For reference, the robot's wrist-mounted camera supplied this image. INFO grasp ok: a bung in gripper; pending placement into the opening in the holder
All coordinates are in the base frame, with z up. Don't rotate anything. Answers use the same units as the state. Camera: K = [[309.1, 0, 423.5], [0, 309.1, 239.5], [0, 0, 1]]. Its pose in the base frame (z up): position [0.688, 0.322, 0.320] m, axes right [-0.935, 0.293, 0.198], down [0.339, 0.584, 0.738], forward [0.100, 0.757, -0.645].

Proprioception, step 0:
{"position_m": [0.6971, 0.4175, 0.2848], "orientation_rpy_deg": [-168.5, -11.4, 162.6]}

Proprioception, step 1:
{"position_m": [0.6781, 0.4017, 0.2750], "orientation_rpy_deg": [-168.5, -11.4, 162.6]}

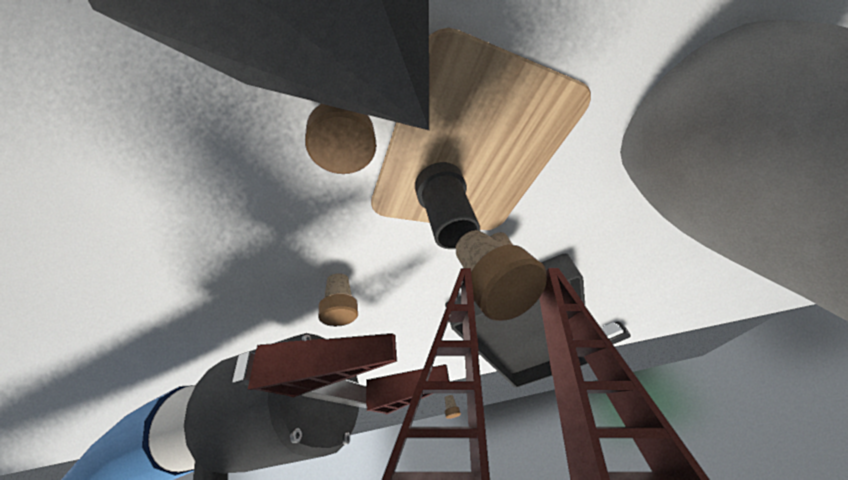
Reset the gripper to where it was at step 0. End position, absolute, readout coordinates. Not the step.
[0.6971, 0.4175, 0.2848]
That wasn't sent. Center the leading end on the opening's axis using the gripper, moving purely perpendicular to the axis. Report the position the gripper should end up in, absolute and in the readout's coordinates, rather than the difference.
[0.6811, 0.4100, 0.2750]
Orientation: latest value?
[-168.5, -11.4, 162.6]
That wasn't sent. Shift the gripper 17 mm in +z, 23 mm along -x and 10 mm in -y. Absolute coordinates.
[0.6551, 0.3917, 0.2920]
